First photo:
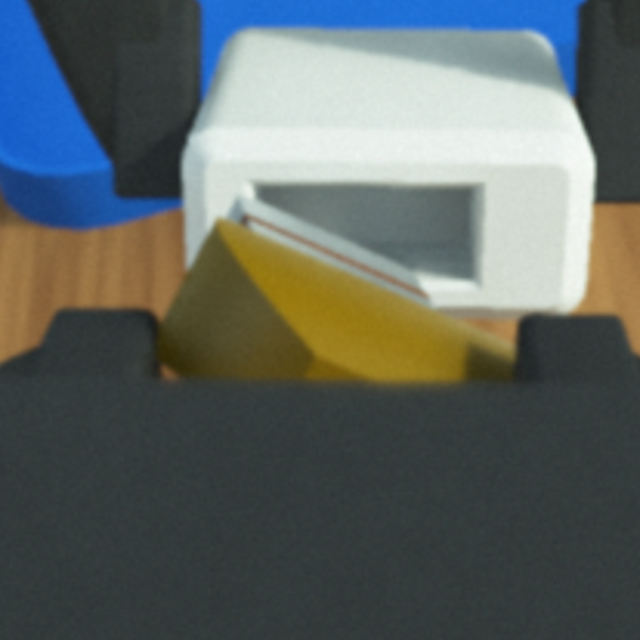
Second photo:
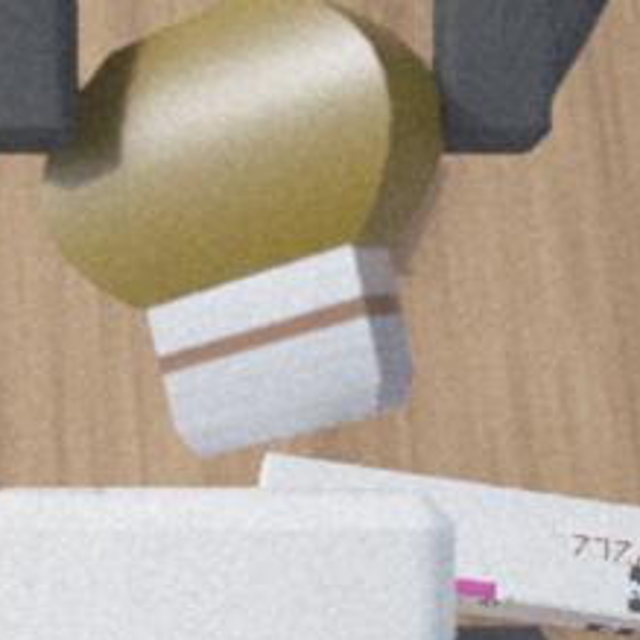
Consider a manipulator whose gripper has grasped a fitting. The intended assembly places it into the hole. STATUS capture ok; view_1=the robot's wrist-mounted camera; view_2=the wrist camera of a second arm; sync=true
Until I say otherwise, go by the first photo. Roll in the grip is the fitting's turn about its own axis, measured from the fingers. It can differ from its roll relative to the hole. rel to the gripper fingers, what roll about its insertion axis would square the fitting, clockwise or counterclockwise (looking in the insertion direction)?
counterclockwise

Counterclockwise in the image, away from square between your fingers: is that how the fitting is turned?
No

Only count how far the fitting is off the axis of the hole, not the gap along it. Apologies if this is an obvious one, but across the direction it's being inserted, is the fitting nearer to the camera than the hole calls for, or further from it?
further

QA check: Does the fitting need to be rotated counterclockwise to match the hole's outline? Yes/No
Yes

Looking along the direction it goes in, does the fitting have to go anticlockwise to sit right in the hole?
Yes

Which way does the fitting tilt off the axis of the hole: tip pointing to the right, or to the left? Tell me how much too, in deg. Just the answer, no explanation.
Left, 14 degrees

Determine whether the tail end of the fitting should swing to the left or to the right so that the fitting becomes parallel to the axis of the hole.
Left
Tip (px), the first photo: (304,256)
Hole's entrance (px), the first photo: (364,236)
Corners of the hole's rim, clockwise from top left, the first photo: (251,187), (478,189), (474,284), (254,281)
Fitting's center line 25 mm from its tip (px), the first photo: (361,372)
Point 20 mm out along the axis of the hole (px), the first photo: (361,318)
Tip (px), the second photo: (301,433)
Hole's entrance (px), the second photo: (233,491)
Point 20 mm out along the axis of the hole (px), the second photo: (233,246)
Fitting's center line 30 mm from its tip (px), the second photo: (216,68)
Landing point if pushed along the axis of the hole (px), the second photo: (300,491)
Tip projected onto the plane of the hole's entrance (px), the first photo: (307,238)

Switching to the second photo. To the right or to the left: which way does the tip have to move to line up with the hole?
Left
